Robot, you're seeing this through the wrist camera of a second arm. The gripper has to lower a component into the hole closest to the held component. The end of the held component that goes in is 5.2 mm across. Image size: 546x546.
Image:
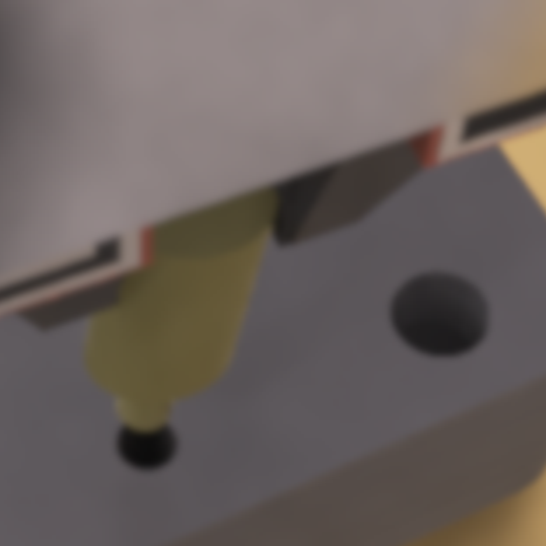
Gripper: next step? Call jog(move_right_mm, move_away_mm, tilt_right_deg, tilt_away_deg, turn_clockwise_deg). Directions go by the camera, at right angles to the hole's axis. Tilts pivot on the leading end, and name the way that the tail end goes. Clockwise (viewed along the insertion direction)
jog(0.4, -1.2, -7, -4, 0)

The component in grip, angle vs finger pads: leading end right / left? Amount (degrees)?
Left, 8°
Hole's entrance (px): [146, 443]
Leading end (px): [143, 407]
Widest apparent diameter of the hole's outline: 60 px
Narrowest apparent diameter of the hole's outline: 53 px
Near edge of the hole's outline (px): [145, 469]
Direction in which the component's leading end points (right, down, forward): [-0.09, 0.57, 0.82]
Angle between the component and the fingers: 8°
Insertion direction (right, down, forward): [0.04, 0.52, 0.85]

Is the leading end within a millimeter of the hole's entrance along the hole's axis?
No
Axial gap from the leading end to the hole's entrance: 0.48 cm
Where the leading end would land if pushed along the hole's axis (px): [142, 432]
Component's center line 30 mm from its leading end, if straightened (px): [149, 233]
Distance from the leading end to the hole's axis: 0.12 cm
